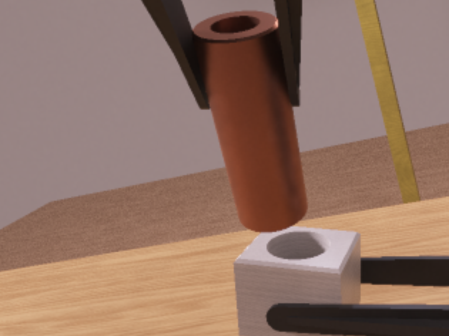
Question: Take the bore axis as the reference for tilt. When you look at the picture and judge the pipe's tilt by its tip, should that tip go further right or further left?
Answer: The tip should go further left.

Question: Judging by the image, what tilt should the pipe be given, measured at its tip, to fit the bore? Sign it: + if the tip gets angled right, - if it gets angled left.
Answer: -6.3°

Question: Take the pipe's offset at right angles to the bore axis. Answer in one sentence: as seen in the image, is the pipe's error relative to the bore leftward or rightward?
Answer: Its error is leftward.

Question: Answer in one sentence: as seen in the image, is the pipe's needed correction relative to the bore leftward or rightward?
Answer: Its needed correction is rightward.

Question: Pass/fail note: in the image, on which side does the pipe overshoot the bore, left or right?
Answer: Left

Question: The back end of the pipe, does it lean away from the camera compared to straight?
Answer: No

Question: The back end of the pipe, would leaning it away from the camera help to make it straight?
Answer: Yes

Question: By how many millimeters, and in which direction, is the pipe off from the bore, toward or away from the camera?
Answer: 15.9 mm toward the camera
